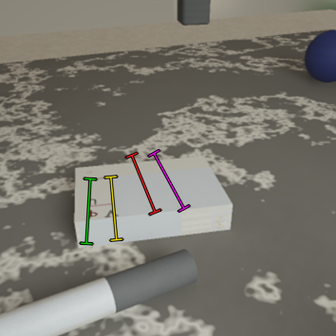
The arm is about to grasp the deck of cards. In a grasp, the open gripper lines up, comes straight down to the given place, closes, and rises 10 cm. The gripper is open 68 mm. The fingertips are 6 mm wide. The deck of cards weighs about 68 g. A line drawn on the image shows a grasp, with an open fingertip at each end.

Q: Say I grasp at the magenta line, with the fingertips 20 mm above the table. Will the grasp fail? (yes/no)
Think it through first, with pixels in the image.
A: Open fingertips: (153, 153) and (183, 208)
Way in: clear.
Between the pads: nothing. They close 3 mm short of it.
Answer: yes
